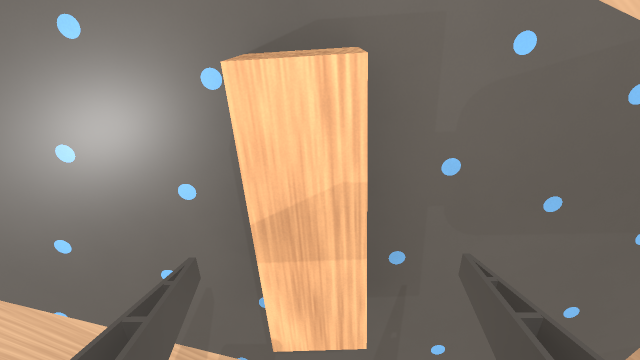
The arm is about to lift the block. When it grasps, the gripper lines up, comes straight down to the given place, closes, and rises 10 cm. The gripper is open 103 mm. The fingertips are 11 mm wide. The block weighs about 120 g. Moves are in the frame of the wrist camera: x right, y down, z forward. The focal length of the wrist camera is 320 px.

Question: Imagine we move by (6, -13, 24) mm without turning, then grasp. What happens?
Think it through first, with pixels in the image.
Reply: Open fingertips: (229, 225) and (449, 221)
Their height above the table: 12 mm
Way in: clear.
The fingers overlap it by 21 mm from their tips.
Width at the pads: 45 mm
Once gripped, the pads press on it head-on.
Weight: about 120 g
Center of mass: (311, 215), 8 mm horizontally from the middle of where it's gripped
The pads can hold that.
Answer: It's held firmly, and lifts cleanly.

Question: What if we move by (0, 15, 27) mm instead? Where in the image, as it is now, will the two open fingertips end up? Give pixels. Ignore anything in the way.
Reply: (219, 284) and (435, 282)
